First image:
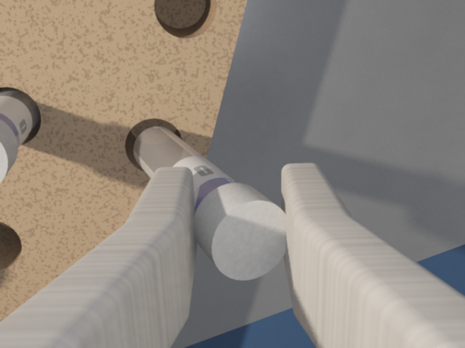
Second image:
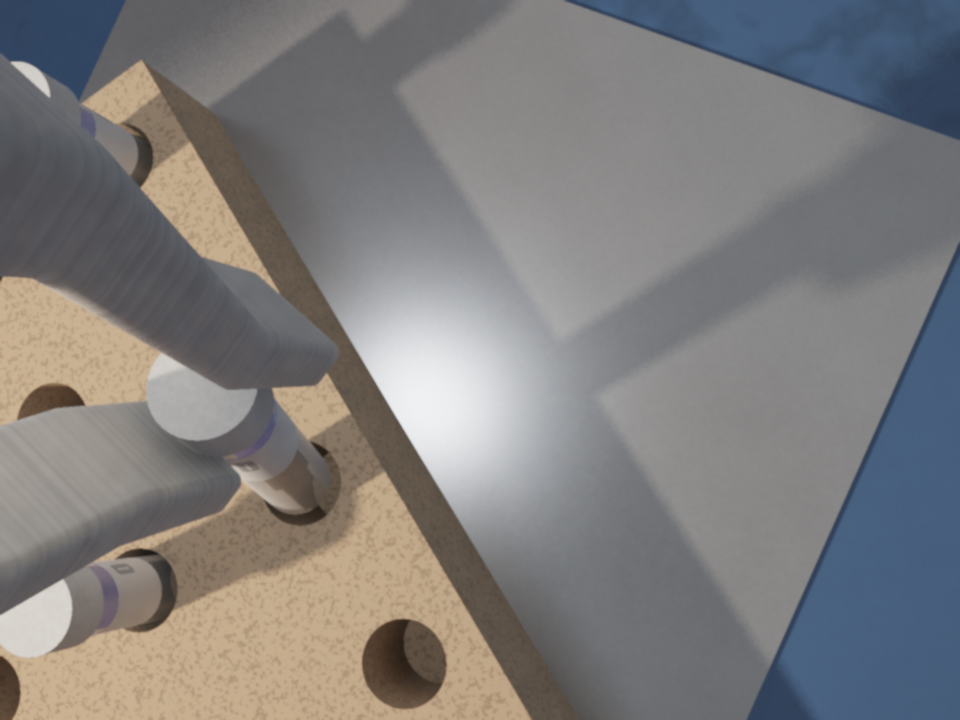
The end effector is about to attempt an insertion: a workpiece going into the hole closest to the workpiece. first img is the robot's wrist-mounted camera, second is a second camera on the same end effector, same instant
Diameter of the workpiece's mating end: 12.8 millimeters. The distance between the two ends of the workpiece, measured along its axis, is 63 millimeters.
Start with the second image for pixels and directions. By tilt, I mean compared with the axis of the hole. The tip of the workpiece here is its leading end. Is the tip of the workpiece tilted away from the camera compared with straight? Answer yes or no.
yes
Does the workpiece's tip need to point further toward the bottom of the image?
No
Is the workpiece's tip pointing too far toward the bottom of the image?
Yes
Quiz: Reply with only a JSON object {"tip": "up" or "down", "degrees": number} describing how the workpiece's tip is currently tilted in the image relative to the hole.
{"tip": "down", "degrees": 12}
